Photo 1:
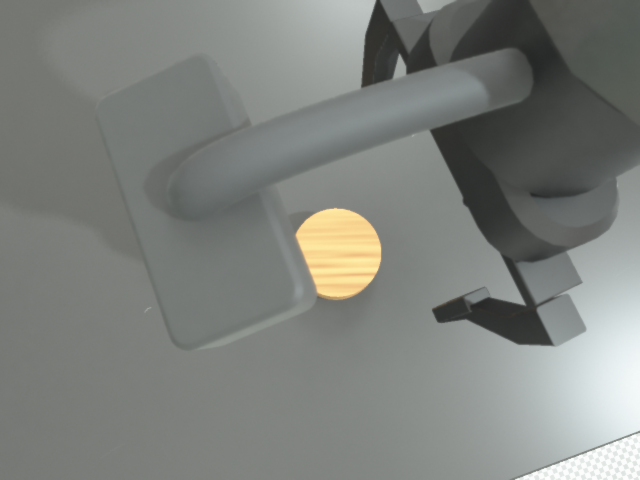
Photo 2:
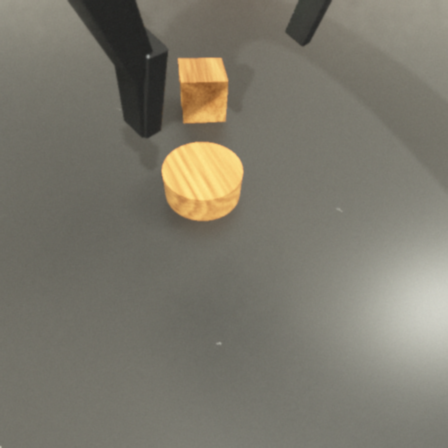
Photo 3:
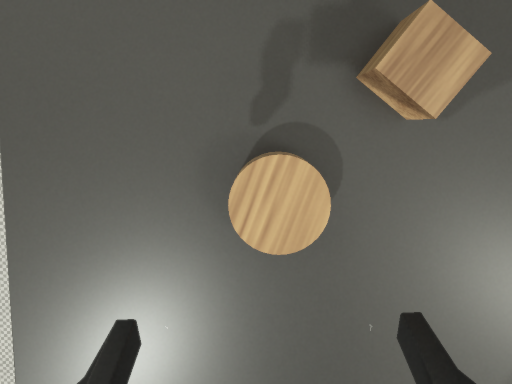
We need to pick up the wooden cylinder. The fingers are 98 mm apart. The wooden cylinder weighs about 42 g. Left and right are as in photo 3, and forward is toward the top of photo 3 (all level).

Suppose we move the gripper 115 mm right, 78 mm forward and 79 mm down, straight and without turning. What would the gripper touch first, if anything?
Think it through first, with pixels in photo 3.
Path of the gripper's tip: (267, 328) to (478, 120)
Height above the table: 112 mm to 33 mm
Nothing is in the way.
Answer: Nothing
